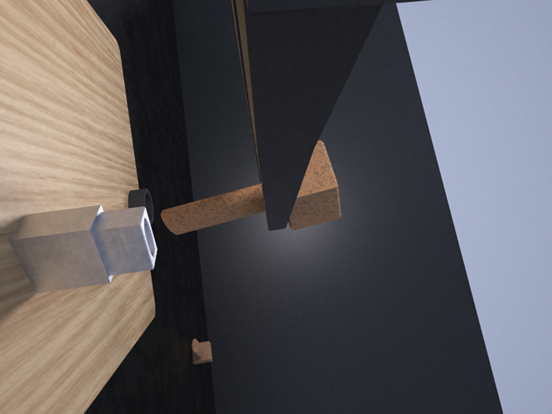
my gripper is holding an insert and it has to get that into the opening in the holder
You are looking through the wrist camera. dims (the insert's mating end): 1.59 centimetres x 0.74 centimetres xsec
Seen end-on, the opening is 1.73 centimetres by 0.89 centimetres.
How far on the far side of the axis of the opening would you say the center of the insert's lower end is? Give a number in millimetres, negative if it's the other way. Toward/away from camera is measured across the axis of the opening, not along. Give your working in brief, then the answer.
Leading end at [168, 223], opening at [149, 237]
Gap along the axis ≈ 8.5 mm
Pushed straight in, it lands at [146, 226]
Its miss has a component of 1.5 px towards the camera
Scale that way ≈ 0.61 px/mm
Offset = 1.5 / 0.61 = 2.5 mm
Answer: -2.5

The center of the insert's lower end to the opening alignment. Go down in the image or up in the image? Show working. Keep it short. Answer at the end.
Leading end at [168, 223], opening at [149, 237]
Gap along the axis ≈ 8.5 mm
Pushed straight in, it lands at [146, 226]
Its miss has a component of 11.9 px up in the image
Scale that way ≈ 2.53 px/mm
Offset = 11.9 / 2.53 = 4.7 mm
Answer: Down

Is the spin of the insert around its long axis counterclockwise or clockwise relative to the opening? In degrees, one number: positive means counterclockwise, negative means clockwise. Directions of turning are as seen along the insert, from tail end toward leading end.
+25

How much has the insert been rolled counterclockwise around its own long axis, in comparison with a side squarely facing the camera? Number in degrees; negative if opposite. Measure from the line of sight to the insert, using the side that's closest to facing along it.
-34

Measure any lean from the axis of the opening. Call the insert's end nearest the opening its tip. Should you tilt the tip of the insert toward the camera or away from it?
toward

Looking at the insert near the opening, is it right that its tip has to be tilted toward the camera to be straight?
Yes

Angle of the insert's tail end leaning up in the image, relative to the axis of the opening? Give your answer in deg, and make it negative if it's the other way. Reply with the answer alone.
+7
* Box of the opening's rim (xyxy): [144, 218, 154, 256]
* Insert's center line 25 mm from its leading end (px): [229, 207]
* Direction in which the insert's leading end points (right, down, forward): [-0.96, 0.26, 0.06]
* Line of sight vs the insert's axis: 71°
